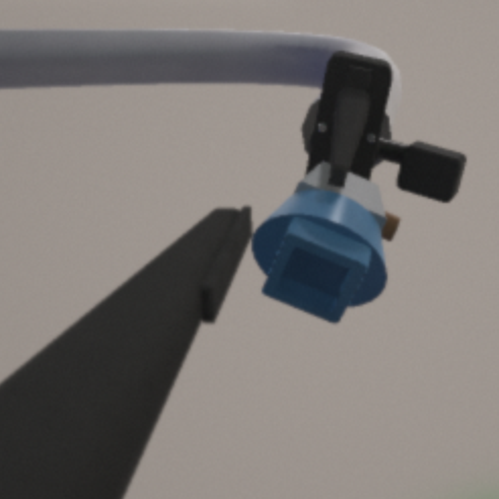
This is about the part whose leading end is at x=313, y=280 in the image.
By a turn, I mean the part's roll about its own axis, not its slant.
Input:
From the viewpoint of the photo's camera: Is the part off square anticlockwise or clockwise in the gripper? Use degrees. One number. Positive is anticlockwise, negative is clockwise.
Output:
-12
